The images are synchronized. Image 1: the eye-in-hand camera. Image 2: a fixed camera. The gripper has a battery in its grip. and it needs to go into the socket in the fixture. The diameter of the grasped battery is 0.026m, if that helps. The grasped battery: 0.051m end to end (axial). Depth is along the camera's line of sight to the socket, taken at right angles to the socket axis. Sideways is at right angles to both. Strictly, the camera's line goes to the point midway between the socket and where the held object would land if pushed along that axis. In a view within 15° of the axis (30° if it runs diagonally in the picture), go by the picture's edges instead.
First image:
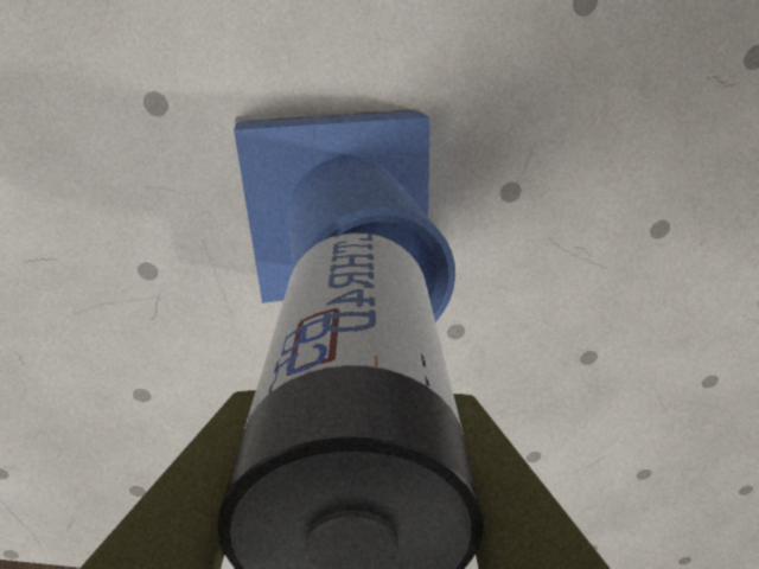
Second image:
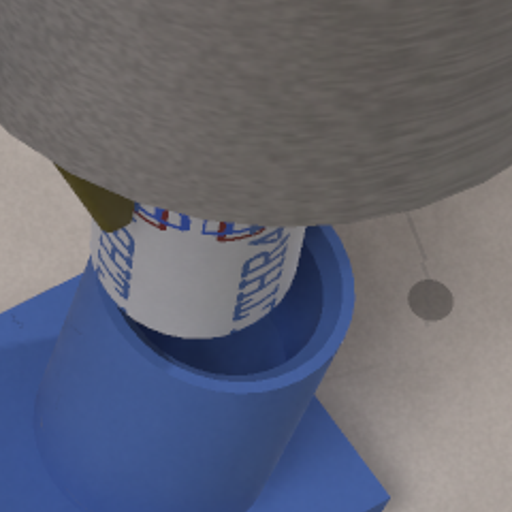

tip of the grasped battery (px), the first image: (357,296)
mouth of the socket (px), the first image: (377,285)
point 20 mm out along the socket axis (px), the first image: (400,339)
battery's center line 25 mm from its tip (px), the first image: (355,379)
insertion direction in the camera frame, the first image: [-0.20, -0.46, 0.87]
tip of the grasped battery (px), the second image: (194,245)
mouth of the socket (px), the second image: (225,275)
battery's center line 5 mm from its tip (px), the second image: (197,226)
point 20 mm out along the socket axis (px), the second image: (263,193)
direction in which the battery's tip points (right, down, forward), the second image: [-0.02, 0.46, 0.89]
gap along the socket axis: 8 mm
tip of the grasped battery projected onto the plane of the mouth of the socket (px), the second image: (180,277)
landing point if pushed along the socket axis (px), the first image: (351,277)

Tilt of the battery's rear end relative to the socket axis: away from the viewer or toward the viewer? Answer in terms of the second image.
toward

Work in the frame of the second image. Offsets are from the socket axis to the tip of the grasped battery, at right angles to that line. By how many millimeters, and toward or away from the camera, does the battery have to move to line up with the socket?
3 mm away from the camera.

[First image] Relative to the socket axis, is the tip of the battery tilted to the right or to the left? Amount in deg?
9° right

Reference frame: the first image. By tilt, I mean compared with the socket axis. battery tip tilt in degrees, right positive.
9
